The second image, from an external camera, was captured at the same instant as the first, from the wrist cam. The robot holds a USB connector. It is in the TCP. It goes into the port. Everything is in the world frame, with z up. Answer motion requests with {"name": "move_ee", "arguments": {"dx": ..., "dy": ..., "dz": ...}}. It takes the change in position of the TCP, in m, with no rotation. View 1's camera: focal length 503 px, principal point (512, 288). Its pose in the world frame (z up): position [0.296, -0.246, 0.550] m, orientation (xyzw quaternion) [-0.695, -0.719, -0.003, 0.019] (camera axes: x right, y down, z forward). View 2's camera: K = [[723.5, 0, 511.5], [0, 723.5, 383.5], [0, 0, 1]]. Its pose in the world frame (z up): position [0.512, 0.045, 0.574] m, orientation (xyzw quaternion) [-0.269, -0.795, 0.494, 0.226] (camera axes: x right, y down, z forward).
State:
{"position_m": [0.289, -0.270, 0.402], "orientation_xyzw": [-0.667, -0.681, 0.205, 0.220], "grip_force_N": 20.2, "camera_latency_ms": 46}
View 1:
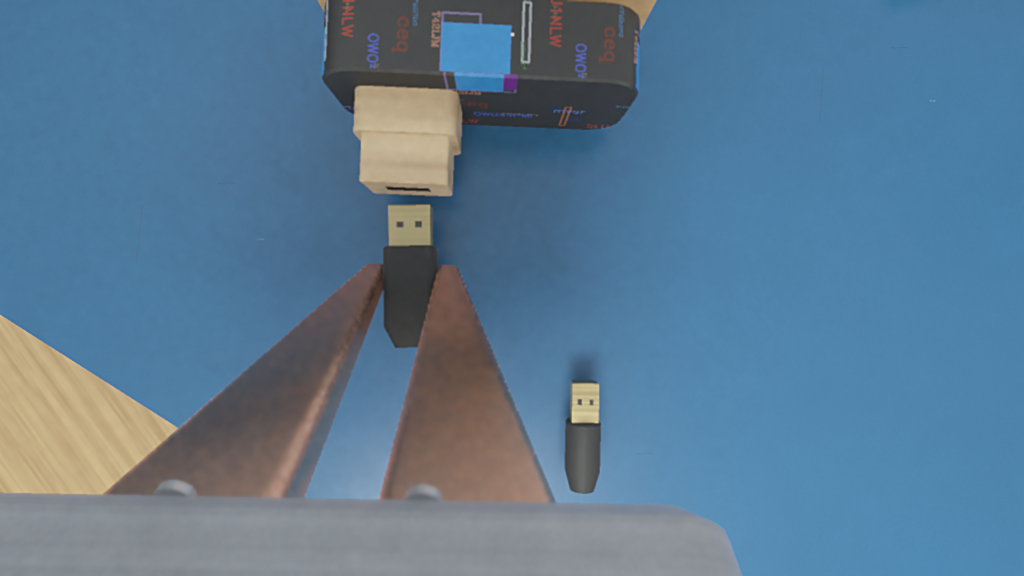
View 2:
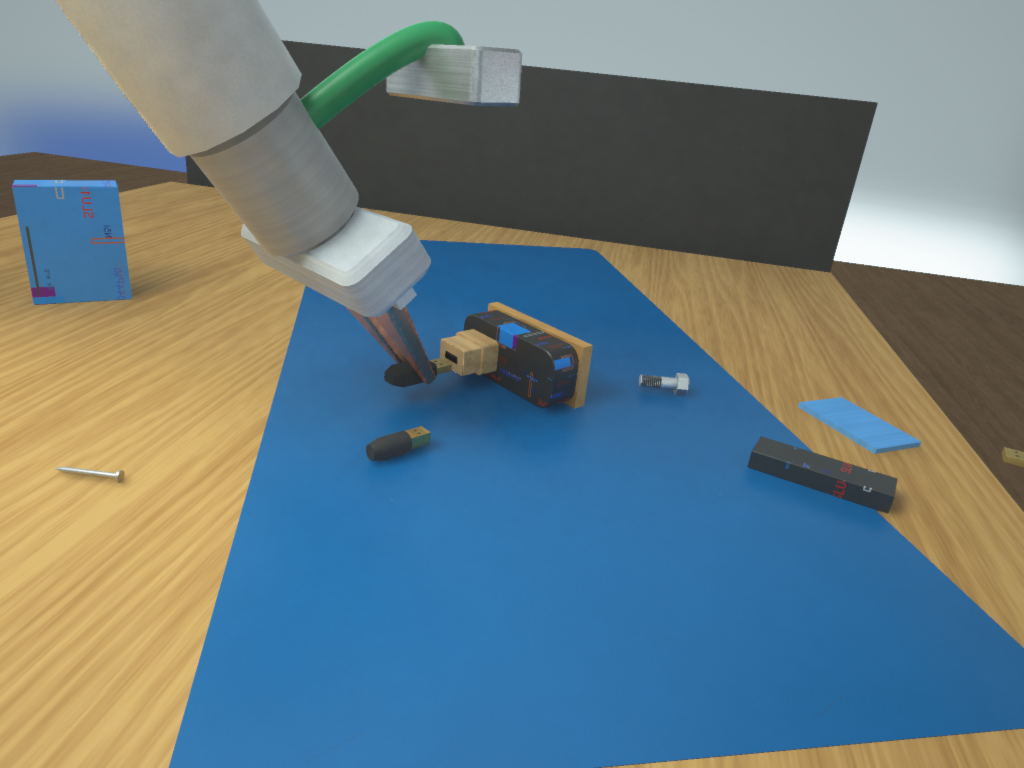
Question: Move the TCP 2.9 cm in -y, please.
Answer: {"name": "move_ee", "arguments": {"dx": 0.000, "dy": -0.029, "dz": 0.000}}

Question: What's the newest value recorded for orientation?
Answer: [-0.667, -0.681, 0.205, 0.220]
